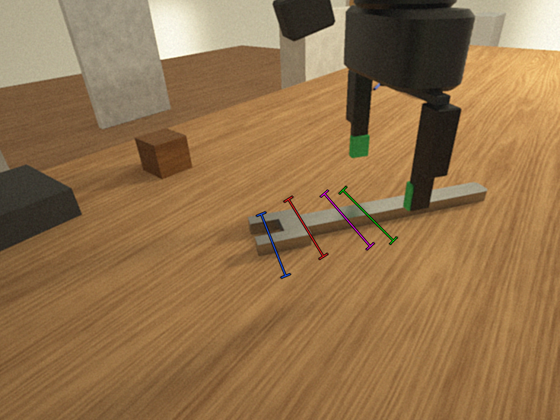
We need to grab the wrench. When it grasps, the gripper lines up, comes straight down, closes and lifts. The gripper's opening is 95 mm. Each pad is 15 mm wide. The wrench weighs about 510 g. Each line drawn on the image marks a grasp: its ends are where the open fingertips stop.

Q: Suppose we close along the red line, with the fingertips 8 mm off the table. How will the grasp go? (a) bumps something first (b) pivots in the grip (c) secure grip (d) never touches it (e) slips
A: b
